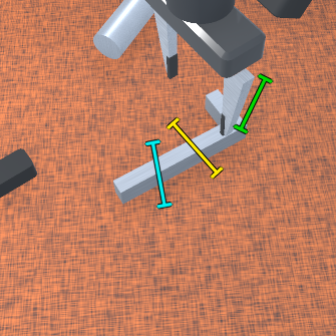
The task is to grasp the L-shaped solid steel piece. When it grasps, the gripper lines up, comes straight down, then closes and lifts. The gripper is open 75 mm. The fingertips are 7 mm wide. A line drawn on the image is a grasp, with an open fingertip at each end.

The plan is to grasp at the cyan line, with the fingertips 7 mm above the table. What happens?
It swings in the fingers, since they grip too far from its center of mass.
